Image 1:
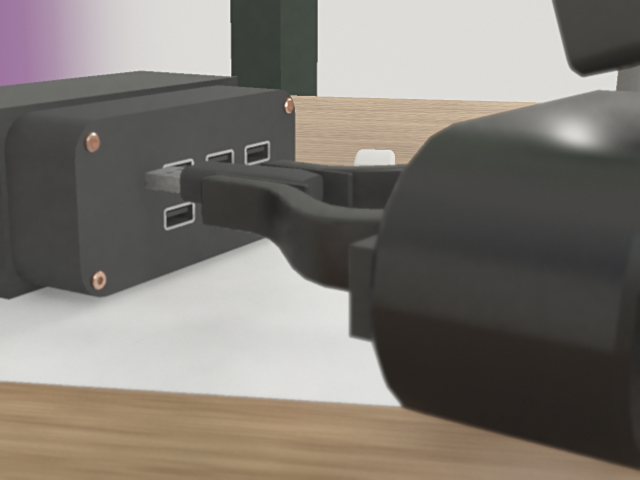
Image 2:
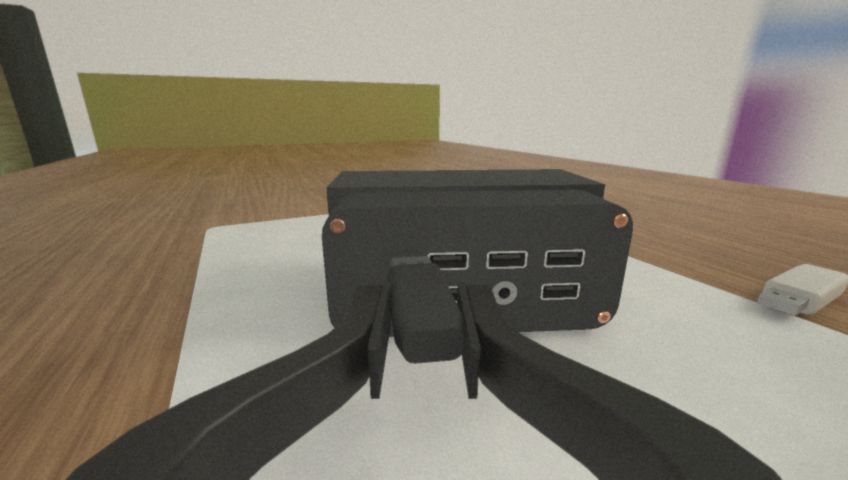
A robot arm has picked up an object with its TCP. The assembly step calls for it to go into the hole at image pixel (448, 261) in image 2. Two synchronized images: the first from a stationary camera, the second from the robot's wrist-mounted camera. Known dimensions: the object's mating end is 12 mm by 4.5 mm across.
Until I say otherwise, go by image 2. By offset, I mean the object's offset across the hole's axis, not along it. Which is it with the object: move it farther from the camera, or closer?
Move it farther from the camera, 3.4 mm.
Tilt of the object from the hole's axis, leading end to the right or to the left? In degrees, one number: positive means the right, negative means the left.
-4
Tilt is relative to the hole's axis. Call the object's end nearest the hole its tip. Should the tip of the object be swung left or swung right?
It should be swung right.
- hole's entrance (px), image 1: (178, 172)
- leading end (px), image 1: (157, 177)
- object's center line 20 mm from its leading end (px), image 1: (220, 183)
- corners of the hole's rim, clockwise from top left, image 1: (164, 167), (191, 160), (192, 177), (164, 184)
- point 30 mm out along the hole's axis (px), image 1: (267, 183)
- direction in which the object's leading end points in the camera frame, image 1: [-0.89, -0.10, 0.44]
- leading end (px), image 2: (410, 263)
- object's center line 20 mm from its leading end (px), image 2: (417, 289)
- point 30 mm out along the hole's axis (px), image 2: (463, 304)
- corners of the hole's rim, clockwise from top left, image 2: (429, 254), (467, 253), (466, 267), (429, 268)
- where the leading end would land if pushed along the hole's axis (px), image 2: (409, 259)
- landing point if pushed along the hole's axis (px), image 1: (149, 176)
